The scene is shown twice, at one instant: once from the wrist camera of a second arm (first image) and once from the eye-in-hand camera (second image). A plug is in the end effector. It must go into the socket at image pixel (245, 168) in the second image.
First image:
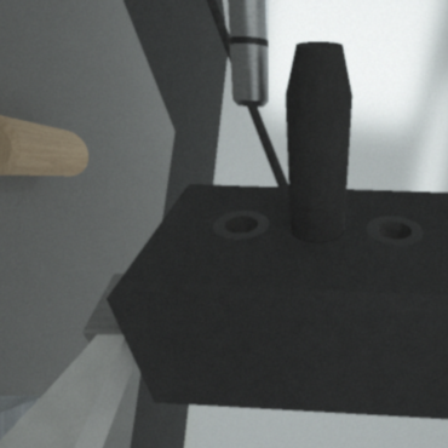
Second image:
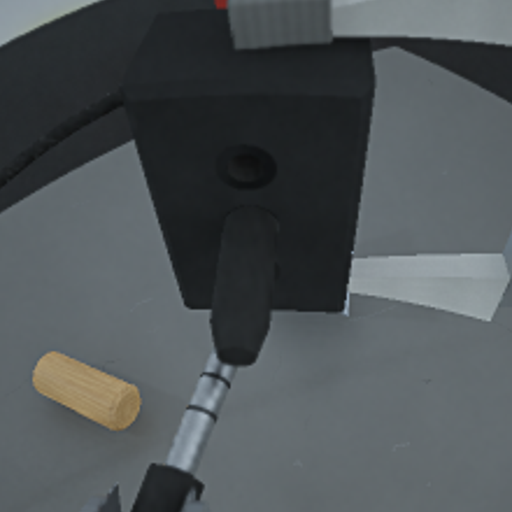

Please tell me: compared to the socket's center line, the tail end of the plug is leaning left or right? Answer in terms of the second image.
left
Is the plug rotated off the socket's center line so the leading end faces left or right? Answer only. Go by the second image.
right
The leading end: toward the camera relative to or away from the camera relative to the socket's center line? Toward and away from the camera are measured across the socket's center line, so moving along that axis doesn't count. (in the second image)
away
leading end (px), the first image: x=250, y=106
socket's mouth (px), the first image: x=394, y=230
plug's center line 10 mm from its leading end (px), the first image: x=249, y=39
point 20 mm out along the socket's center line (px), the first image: x=411, y=129
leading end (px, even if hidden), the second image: x=231, y=343
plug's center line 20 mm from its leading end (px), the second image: x=195, y=429
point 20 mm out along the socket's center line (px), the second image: x=234, y=247
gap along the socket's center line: 22.2 mm
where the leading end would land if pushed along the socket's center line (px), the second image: x=241, y=260
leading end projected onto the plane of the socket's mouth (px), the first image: x=261, y=217
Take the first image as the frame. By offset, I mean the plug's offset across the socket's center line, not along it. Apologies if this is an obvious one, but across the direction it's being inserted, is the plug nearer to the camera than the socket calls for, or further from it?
further
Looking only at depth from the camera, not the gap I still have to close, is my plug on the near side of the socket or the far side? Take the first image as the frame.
It's on the far side.
